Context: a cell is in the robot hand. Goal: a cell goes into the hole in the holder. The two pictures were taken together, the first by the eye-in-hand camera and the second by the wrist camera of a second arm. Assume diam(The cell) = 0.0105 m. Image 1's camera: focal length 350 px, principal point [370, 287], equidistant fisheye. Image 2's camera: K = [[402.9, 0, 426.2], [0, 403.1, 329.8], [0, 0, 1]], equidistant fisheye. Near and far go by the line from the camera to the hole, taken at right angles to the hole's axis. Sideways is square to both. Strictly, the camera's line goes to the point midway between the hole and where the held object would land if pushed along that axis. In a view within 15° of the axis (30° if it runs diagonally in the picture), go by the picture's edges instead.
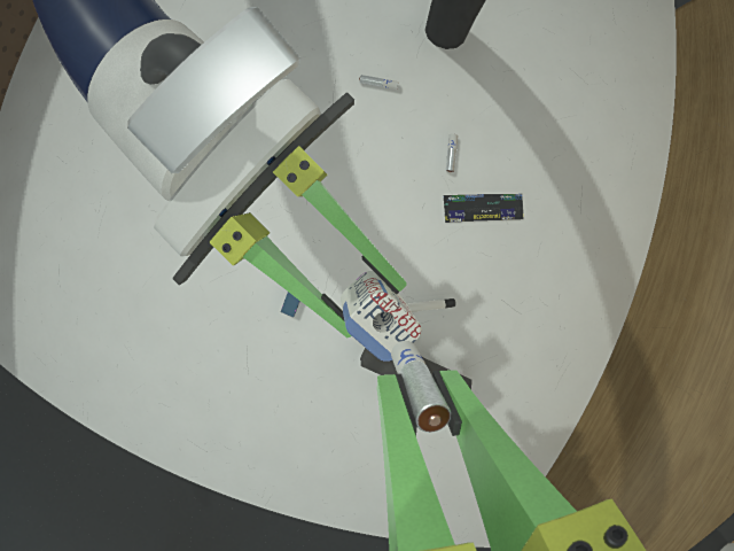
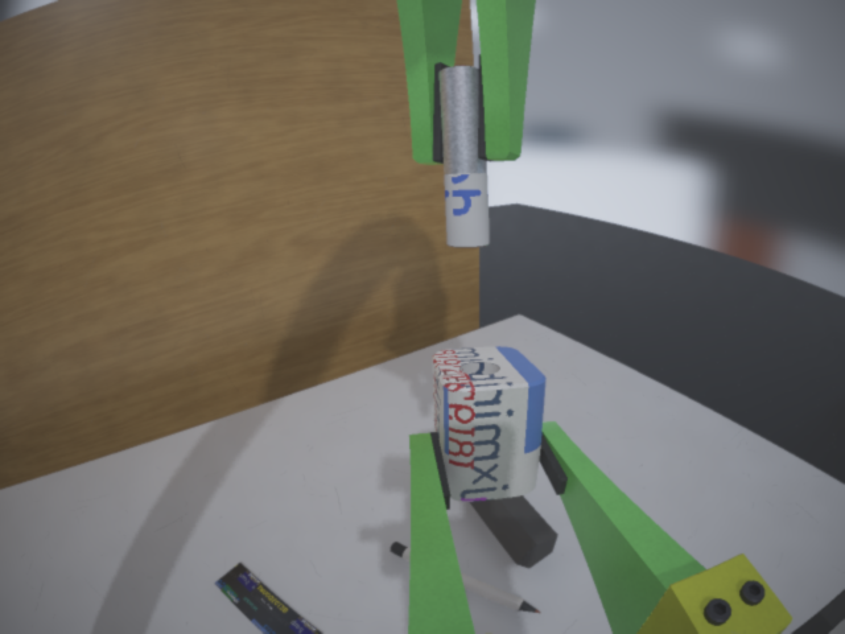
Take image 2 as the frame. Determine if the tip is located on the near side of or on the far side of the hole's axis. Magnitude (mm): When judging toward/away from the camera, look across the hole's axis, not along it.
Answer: Near side, 1 mm

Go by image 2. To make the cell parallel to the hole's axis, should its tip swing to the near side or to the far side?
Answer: Near side

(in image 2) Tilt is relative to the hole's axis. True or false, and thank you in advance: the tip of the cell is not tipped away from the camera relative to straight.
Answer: False

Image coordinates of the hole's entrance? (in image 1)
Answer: [383, 322]

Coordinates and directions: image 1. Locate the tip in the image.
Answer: [404, 352]

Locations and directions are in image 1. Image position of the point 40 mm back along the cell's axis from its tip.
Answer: [430, 411]

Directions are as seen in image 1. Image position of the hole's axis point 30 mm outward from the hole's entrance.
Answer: [398, 354]

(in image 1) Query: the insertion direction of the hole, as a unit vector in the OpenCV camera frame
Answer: [-0.16, -0.35, 0.92]

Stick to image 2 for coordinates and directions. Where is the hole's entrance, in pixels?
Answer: [480, 368]

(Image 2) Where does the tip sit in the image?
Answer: [468, 245]

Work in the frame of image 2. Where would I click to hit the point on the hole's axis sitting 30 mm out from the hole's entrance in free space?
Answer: [479, 254]

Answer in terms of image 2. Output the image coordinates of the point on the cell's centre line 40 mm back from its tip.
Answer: [461, 86]

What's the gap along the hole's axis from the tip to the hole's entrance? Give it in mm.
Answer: 32 mm

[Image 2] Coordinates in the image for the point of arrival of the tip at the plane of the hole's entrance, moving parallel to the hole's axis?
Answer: [469, 369]

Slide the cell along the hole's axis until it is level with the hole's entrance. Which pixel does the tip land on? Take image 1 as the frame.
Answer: [387, 317]
